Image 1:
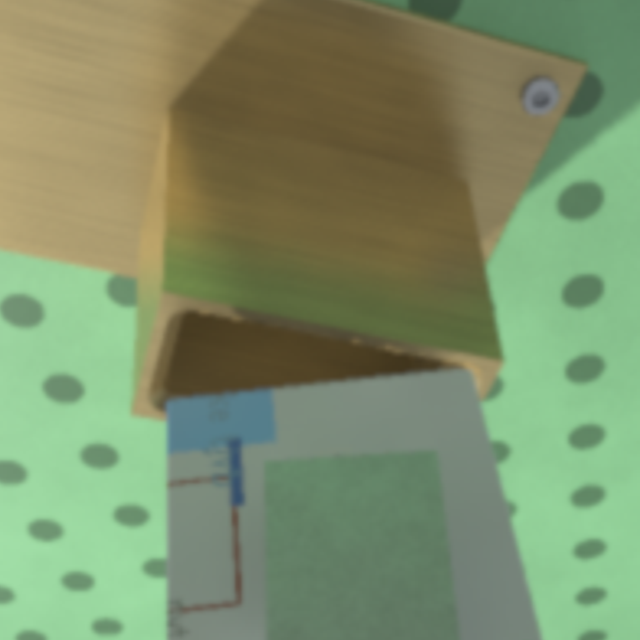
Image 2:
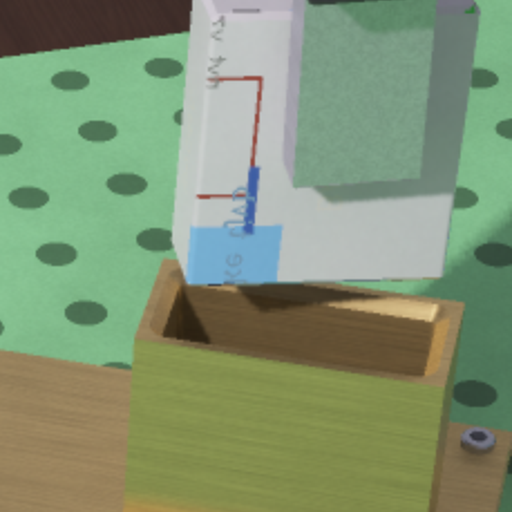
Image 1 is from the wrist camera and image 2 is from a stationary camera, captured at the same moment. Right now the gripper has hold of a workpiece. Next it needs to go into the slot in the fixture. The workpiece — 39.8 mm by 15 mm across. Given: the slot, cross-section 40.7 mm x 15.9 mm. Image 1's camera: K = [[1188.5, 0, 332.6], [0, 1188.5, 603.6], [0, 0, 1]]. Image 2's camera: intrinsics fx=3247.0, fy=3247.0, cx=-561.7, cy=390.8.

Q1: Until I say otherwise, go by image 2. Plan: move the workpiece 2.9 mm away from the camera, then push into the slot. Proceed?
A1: Not yet. That move goes the wrong way. Tilt the workpiece's rear end 6° toward the camera, pivoting on its leading end. Turn it 21° clockwise, as seen from its rear end. Shift the workpiece 2.9 mm toward the camera. Then guide it straight in.
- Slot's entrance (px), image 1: (315, 389)
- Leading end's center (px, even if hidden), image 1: (322, 423)
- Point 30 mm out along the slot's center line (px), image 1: (327, 559)
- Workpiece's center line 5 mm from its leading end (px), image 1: (325, 448)
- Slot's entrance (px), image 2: (299, 320)
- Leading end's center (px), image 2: (305, 262)
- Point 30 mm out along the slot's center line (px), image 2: (315, 162)
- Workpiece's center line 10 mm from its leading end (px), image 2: (311, 206)
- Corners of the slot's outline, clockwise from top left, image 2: (181, 273), (438, 312), (424, 370), (161, 329)
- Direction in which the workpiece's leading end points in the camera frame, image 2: [0.04, 0.85, 0.53]
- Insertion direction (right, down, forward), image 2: [0.08, 0.79, 0.60]
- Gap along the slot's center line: 9.3 mm
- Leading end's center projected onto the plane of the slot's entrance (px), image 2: (300, 310)
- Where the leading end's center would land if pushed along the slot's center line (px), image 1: (319, 374)
